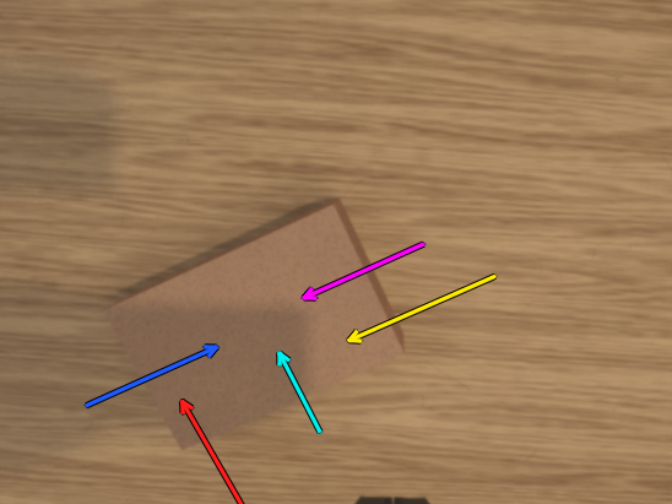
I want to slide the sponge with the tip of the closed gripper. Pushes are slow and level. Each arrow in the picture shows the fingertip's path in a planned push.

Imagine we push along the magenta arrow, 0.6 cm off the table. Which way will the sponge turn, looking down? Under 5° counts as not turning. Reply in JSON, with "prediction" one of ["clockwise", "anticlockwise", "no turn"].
{"prediction": "no turn"}
